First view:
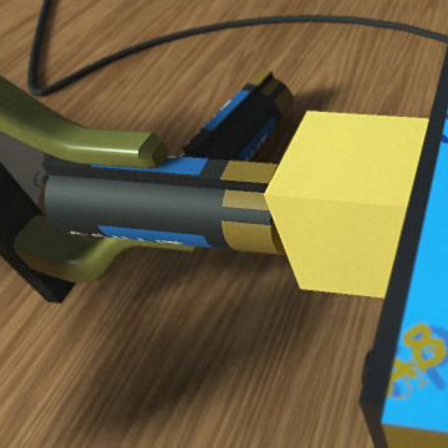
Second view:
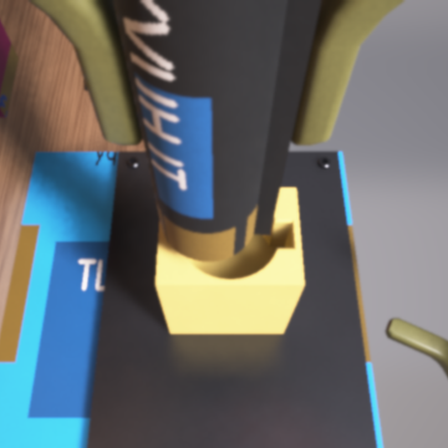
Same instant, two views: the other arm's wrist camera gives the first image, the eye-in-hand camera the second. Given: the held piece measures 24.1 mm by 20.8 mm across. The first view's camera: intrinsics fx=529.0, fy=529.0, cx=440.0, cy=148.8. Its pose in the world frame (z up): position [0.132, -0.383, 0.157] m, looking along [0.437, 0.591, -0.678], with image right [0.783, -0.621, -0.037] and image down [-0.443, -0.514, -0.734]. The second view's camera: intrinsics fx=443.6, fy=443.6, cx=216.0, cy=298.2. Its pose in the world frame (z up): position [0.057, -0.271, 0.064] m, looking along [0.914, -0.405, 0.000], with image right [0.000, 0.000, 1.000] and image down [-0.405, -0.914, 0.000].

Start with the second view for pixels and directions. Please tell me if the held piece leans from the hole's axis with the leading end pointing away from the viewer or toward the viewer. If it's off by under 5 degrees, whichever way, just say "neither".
neither

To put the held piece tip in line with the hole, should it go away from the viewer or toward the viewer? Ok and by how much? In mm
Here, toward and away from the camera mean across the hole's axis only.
Toward, 1 mm

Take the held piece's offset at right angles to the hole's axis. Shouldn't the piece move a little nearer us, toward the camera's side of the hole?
Yes

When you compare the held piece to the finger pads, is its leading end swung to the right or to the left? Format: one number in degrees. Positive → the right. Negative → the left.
0.0

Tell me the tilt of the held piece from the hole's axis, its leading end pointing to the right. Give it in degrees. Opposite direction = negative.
0.0
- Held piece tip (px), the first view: (290, 210)
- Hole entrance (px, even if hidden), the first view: (303, 201)
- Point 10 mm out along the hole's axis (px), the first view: (262, 197)
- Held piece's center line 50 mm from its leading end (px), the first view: (99, 193)
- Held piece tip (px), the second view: (208, 220)
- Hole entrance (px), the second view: (229, 234)
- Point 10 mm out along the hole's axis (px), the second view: (230, 209)
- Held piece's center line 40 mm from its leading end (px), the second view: (203, 59)
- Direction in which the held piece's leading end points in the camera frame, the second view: [0.00, 0.39, 0.92]
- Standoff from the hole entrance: 5 mm
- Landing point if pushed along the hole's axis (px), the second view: (208, 231)
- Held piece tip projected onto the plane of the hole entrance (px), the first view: (309, 212)
